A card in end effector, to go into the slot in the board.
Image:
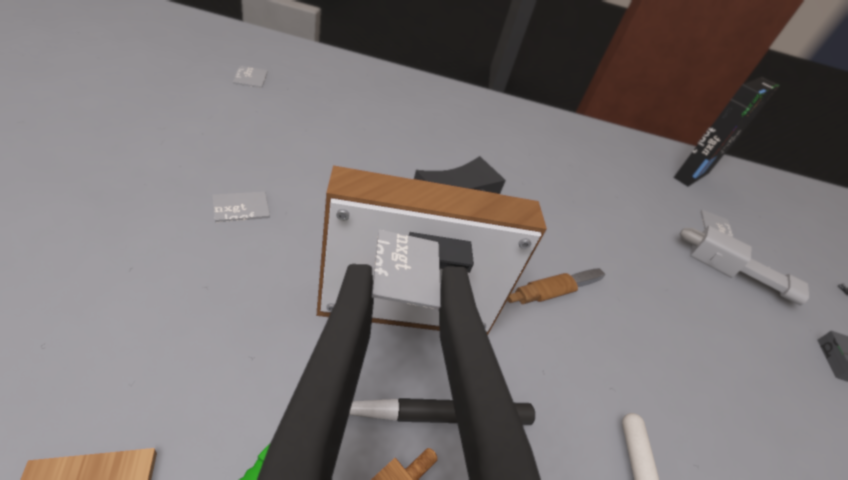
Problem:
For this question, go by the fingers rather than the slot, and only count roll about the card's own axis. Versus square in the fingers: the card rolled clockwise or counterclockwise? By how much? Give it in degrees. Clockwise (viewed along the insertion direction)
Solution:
clockwise, 14.4°
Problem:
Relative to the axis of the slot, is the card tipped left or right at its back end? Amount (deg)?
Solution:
0.0°
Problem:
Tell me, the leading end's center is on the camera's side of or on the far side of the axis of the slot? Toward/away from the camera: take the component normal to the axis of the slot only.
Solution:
camera's side
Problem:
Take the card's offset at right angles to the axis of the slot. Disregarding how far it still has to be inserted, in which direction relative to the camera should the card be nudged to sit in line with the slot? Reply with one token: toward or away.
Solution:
away
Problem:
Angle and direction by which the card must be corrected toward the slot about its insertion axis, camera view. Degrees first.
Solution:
4.9° counterclockwise
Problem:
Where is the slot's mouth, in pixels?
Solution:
(440, 264)
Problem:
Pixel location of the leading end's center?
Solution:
(408, 237)
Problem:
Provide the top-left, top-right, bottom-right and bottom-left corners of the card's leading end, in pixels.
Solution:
(379, 229), (438, 242), (436, 245), (378, 232)
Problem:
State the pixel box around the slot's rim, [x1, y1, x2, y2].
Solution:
[410, 257, 469, 270]
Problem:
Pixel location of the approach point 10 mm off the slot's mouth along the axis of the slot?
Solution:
(440, 282)
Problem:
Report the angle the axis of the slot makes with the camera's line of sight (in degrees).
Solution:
47.2°
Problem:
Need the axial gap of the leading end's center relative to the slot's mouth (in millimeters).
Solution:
0.9 mm
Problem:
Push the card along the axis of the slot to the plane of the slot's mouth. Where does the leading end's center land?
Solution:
(408, 235)
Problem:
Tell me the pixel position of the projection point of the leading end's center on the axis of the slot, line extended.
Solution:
(440, 265)
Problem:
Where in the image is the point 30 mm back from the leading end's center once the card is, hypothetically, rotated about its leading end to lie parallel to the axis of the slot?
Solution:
(406, 297)
